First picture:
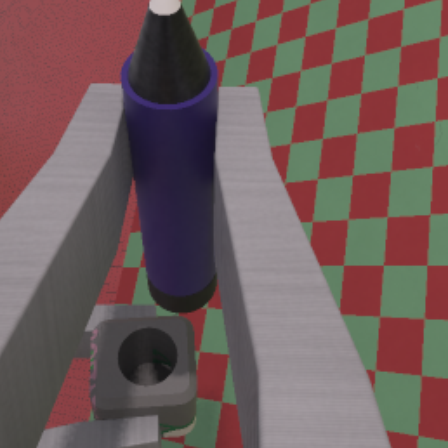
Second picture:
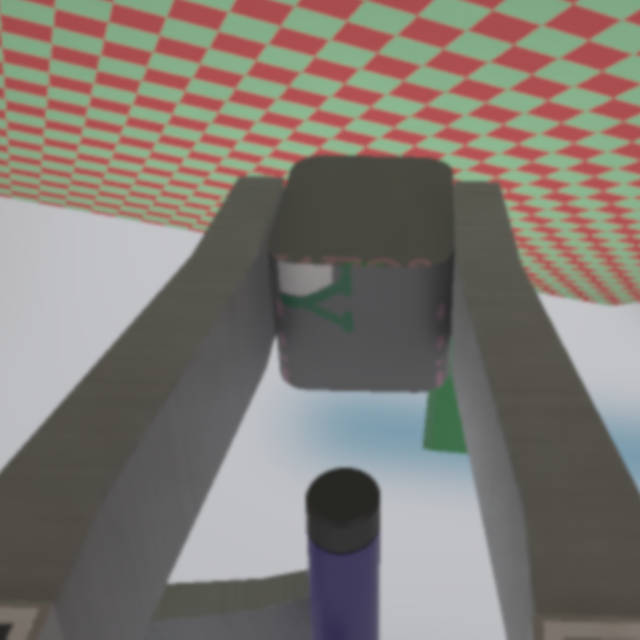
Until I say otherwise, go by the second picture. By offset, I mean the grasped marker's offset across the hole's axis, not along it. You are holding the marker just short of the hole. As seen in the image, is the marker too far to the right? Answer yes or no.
No

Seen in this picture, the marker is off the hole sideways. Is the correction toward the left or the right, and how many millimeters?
Toward the right, 7 mm

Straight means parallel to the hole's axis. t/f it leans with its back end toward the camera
true

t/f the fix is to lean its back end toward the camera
false

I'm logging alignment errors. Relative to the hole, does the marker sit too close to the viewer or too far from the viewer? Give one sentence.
It sits too far from the viewer.

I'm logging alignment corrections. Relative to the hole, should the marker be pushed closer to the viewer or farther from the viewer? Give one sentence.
It should be pushed closer to the viewer.
